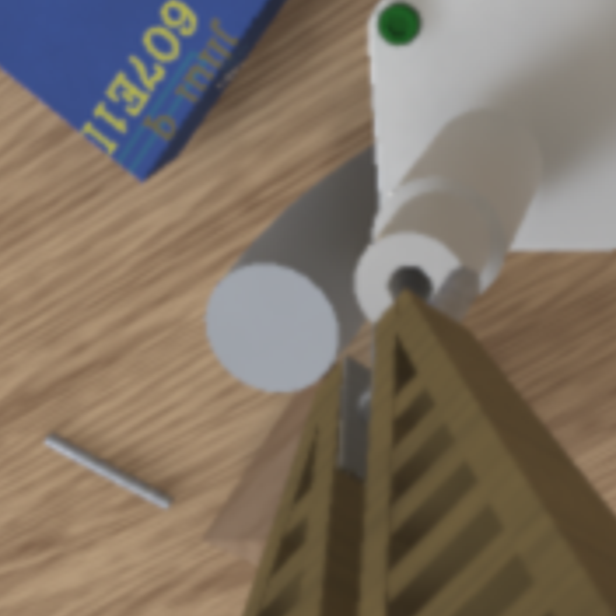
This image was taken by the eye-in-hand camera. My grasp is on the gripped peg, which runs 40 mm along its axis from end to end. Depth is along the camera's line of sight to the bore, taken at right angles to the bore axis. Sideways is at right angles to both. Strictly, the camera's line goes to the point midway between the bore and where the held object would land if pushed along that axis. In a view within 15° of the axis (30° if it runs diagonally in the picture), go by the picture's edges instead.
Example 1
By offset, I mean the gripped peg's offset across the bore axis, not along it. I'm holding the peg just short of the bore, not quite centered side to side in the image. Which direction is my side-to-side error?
Rightward.
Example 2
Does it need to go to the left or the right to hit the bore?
left
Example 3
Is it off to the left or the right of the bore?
right
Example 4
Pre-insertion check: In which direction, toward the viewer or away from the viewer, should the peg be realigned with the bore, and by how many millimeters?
Away from the viewer, 7.2 mm
